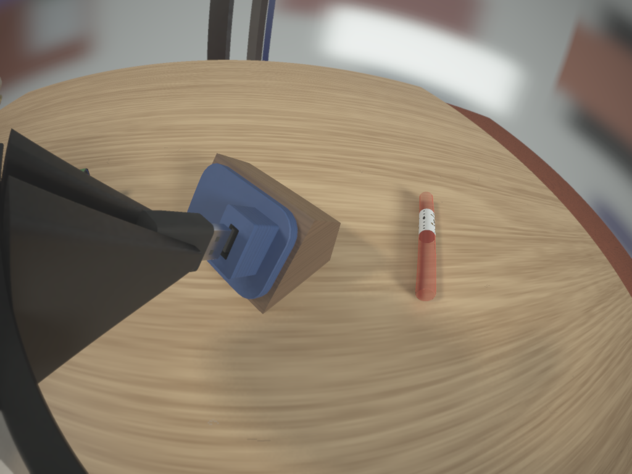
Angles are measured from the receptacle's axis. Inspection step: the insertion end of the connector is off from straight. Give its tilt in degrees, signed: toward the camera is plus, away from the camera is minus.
-7°

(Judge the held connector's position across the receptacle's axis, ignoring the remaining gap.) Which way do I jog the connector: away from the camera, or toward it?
toward

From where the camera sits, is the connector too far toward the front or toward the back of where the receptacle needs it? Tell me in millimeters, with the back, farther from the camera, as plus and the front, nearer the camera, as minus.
+1 mm
